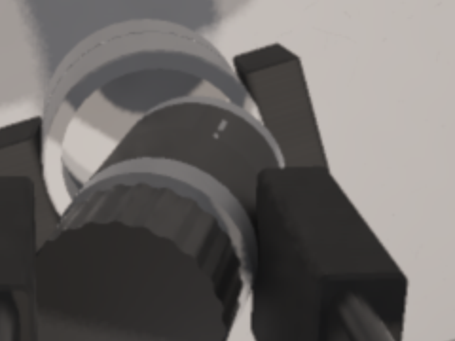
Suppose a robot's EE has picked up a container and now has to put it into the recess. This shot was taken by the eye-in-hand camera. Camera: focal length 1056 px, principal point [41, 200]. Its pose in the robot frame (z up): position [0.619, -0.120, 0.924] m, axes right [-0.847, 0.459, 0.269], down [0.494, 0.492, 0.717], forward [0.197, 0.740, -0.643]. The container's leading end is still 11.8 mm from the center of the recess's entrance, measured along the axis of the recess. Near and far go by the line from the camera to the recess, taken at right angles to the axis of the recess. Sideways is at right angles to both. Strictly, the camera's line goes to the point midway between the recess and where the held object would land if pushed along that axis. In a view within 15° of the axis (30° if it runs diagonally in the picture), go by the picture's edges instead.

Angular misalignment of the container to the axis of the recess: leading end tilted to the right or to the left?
right
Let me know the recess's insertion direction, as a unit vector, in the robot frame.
[0.00, 0.50, -0.87]
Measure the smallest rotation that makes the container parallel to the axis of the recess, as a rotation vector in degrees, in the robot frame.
[-9, -15, -9]
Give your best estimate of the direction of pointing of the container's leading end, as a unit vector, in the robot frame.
[-0.29, 0.61, -0.74]
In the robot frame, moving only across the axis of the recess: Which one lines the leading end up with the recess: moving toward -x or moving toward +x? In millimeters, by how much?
+x, 6.5 mm
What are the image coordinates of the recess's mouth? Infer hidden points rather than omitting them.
[154, 159]
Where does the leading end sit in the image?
[203, 172]
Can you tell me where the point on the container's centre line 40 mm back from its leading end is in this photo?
[139, 284]
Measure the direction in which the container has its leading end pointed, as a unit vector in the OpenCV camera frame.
[0.33, -0.37, 0.87]
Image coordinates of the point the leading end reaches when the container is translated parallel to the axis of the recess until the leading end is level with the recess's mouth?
[192, 147]
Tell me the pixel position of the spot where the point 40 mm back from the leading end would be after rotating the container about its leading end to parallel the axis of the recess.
[250, 286]
